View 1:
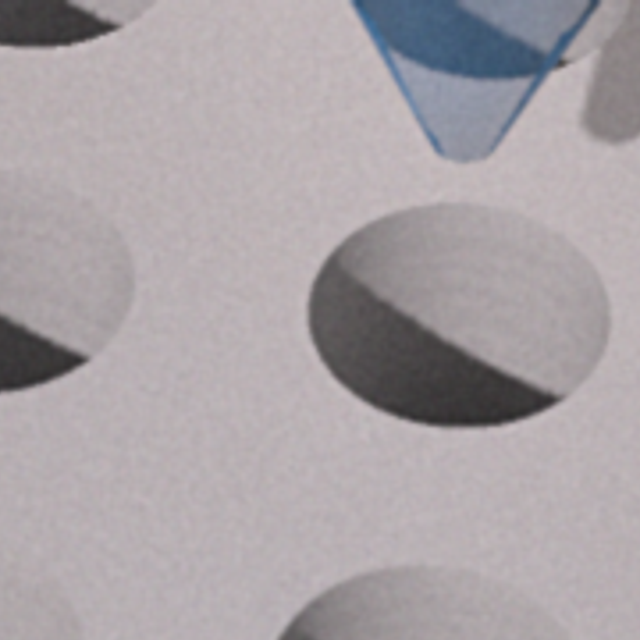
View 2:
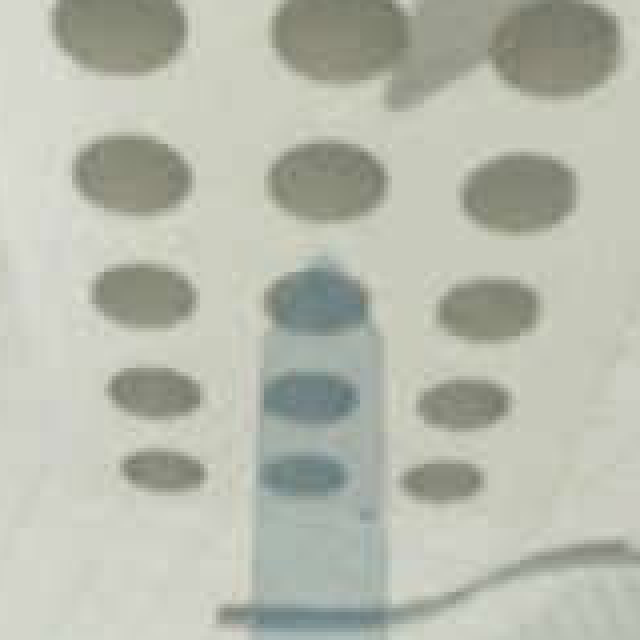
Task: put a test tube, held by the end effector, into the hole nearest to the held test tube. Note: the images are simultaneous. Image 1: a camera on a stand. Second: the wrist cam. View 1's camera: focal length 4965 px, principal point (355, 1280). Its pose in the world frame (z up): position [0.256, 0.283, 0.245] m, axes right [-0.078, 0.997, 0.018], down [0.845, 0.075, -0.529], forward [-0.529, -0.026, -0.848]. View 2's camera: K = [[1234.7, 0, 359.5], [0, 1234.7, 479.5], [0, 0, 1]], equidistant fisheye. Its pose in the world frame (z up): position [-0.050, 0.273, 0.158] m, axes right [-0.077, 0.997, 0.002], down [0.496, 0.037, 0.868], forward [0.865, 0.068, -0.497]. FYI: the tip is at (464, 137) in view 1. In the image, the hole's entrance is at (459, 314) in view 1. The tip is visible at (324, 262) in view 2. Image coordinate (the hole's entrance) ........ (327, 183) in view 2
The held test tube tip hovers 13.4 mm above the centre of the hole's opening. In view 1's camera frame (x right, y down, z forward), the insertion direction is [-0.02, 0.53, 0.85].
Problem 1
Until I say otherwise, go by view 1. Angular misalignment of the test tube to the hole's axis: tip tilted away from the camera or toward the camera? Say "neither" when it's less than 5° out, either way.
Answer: neither
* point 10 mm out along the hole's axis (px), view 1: (465, 181)
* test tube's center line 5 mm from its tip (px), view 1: (467, 66)
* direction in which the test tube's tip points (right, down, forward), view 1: [-0.02, 0.53, 0.85]
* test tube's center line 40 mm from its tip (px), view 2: (320, 548)
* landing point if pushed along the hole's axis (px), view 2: (325, 184)
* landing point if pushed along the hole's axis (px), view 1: (455, 316)
